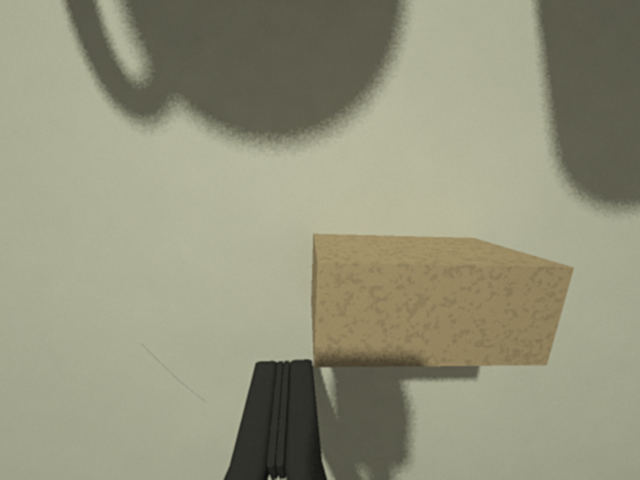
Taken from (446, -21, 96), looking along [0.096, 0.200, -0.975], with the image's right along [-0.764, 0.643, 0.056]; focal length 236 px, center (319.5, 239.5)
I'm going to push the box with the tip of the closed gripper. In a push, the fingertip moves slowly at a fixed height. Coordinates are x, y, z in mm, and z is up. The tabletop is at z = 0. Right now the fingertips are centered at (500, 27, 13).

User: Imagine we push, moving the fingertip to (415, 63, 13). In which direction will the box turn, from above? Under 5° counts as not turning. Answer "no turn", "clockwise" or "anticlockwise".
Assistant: anticlockwise
